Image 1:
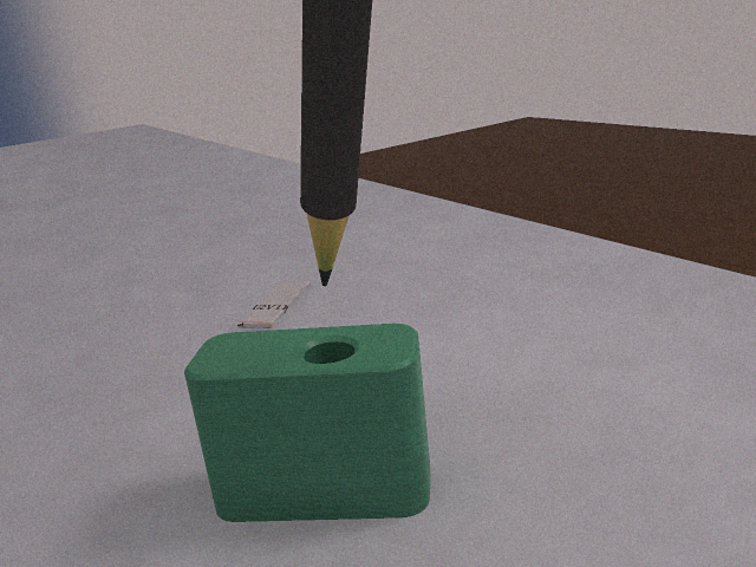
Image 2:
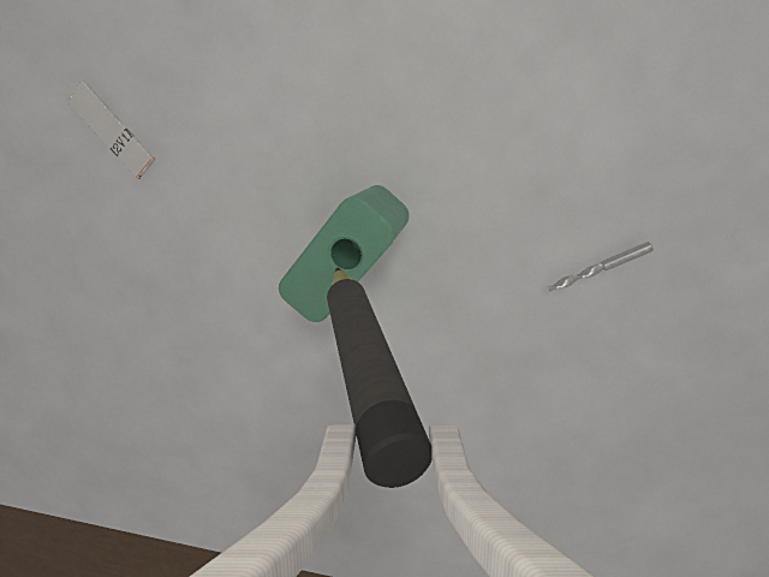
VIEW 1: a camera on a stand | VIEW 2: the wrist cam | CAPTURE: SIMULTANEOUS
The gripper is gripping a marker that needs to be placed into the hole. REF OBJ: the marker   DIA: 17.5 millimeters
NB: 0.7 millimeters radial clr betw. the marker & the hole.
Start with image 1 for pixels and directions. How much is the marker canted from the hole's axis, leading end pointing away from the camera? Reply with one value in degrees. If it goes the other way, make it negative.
23
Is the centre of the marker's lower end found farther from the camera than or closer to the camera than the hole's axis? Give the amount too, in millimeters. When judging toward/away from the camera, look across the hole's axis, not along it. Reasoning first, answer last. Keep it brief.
Image 1: leading end at [324, 284], hole at [328, 349]
Image 2: leading end at [337, 268], hole at [345, 255]
Let g be the gap along the axis, d the offset away from image 1's camera, and s the offset to the right in image 1
s ≈ 1.7 mm
In image 1 it looks 22.3 mm out along the axis: 0.9 g + 0.44 d = 22.3
In image 2 it looks 2.5 mm across the axis (down is positive): -0.95 d - 0.33 s = 2.5
Solving: g = 26.4 mm, d = -3.2 mm
=> 3.2 mm closer
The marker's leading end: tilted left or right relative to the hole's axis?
left
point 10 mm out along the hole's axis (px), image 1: [325, 324]
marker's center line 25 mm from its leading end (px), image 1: [327, 228]
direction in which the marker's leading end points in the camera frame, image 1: [-0.09, 0.73, 0.68]
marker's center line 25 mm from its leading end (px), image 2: [343, 287]
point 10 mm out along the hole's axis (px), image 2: [340, 259]
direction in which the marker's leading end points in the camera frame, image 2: [-0.24, -0.41, 0.88]
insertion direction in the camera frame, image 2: [0.18, -0.35, 0.92]
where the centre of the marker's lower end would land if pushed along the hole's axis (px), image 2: [351, 255]
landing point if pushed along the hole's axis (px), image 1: [334, 352]
